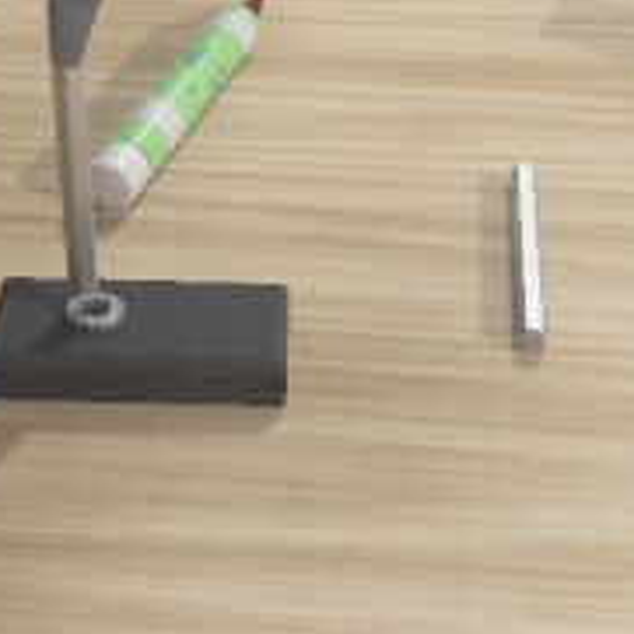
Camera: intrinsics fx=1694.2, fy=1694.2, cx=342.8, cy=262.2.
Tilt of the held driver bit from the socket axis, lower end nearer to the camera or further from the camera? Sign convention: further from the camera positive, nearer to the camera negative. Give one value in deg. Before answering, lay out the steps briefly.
If it were straight, the held driver bit would be seen about 58° from end-on
It's seen about 49° from end-on
Its back end leans 58 - 49 = 9° nearer to the camera, so its lower end points further from the camera
=> +9
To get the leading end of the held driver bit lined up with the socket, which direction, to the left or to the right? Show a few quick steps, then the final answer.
Lower end at [83, 287], socket at [94, 307]
Gap along the axis ≈ 3.6 mm
Pushed straight in, it lands at [84, 303]
Its miss has a component of 9.5 px to the left
Scale that way ≈ 5.38 px/mm
Offset = 9.5 / 5.38 = 1.8 mm
=> right
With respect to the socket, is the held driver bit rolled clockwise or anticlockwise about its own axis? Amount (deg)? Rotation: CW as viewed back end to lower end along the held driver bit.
Unclear from this view: probably between 22° clockwise and 25° anticlockwise. I'd look again from closer, or from another side.
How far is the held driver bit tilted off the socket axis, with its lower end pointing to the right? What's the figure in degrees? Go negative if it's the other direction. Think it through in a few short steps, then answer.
Lower end at [83, 287]
30 mm back along its center line: [74, 158]
If it were straight, that would be at [76, 145]
The difference has a component of 2.6 px to the left
At about 5.72 px/mm, that's 2.6 / 5.72 = 0.5 mm
Its back end leans asin(0.5 / 30) = 1° that way, so its lower end points to the right
=> +1
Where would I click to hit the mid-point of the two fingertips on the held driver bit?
[70, 45]
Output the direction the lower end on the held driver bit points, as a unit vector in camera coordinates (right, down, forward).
[-0.04, 0.76, 0.65]
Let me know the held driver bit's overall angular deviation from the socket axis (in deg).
9
